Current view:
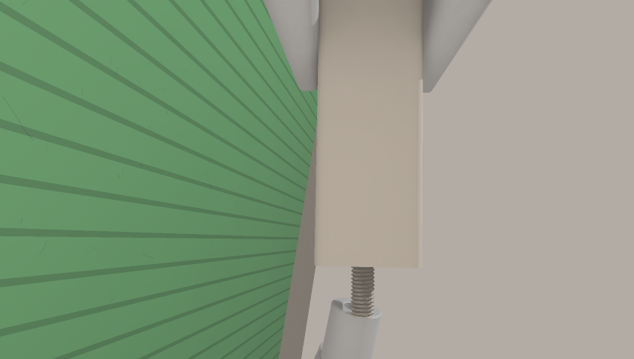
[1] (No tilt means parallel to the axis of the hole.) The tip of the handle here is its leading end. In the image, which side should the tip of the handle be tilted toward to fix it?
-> Left

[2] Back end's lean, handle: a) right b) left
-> b

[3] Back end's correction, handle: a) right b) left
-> a

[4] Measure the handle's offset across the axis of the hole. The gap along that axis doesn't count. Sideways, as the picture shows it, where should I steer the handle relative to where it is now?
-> Further left

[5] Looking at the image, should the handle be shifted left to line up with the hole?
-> Yes

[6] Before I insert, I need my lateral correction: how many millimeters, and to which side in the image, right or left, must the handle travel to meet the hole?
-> 1.9 mm, left

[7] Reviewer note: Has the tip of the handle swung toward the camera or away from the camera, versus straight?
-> The tip has swung 3° toward the camera.

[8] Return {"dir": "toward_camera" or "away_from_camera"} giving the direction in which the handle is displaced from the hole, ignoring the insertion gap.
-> {"dir": "toward_camera"}
